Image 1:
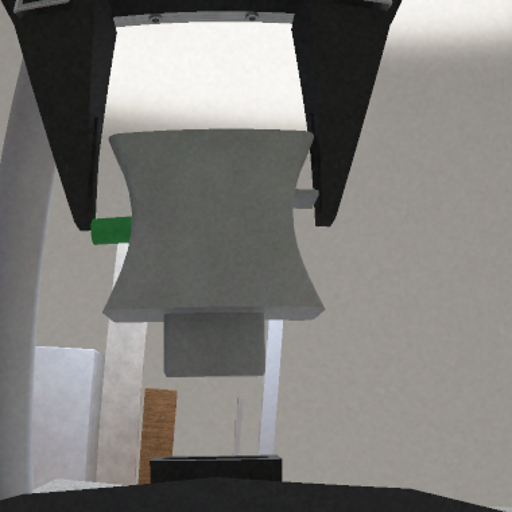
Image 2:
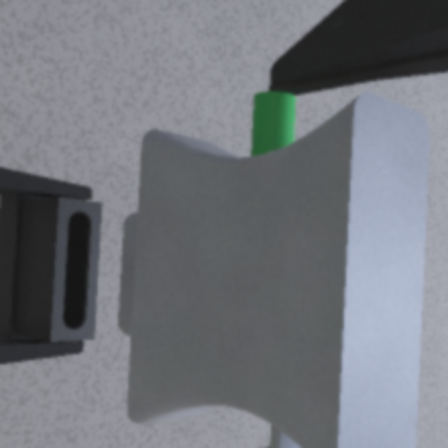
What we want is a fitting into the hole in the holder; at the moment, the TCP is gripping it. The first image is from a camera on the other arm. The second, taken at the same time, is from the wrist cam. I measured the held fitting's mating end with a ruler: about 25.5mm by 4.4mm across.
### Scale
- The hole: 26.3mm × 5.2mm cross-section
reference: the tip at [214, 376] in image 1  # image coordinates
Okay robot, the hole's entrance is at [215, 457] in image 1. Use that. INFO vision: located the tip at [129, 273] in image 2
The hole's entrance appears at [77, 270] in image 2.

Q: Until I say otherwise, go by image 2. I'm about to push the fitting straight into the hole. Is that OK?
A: Yes. It's lined up and straight, so slide it straight in.
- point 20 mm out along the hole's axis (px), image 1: [214, 378]
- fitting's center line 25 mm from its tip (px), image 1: [213, 279]
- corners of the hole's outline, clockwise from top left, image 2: [70, 212], [90, 214], [84, 326], [63, 327]
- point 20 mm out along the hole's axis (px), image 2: [128, 273]
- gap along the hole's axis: 20.5 mm
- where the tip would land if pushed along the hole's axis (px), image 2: [77, 270]
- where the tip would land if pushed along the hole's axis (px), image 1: [215, 457]
